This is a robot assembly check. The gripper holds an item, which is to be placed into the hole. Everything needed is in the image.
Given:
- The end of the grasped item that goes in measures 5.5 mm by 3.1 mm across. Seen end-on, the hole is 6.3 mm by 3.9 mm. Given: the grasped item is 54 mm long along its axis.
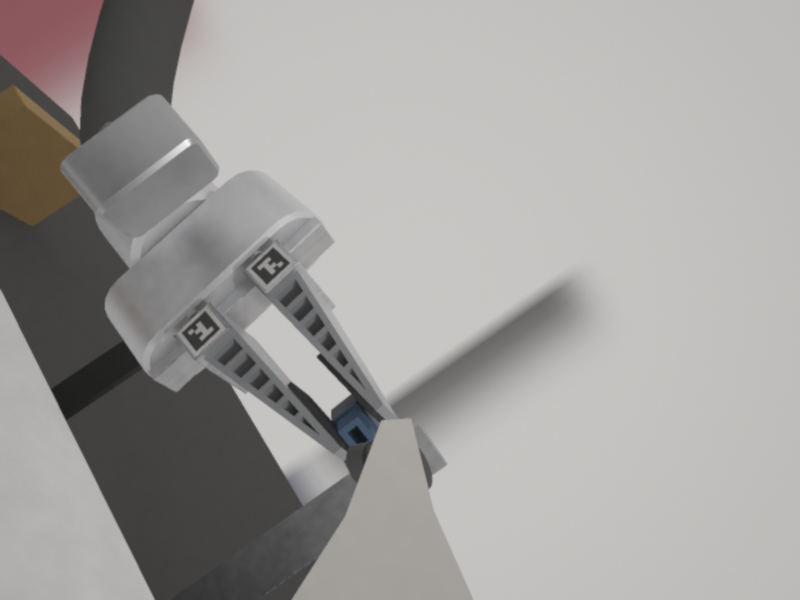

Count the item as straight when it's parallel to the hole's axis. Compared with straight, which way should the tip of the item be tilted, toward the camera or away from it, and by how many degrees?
Toward the camera, 17°
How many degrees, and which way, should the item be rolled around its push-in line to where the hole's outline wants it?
11° counterclockwise.
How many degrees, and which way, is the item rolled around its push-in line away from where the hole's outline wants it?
11° clockwise.
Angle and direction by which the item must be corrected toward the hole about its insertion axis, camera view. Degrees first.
11° counterclockwise
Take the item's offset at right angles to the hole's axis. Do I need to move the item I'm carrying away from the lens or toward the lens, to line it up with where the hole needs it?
I need to move it toward the lens.
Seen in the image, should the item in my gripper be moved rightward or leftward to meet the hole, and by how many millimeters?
Rightward, 3.3 mm
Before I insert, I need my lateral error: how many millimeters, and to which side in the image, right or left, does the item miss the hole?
3.3 mm, left
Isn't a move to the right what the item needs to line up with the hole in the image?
Yes
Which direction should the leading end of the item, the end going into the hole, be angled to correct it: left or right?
right
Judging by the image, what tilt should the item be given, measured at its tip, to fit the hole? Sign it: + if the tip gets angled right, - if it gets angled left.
15°
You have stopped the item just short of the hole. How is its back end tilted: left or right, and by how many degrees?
Right, 15°
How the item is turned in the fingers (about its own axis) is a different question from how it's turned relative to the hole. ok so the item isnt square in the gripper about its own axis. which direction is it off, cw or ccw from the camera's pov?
ccw
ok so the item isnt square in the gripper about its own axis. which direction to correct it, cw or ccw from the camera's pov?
cw
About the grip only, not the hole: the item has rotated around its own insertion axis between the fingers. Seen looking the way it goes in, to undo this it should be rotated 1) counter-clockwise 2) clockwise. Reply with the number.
2
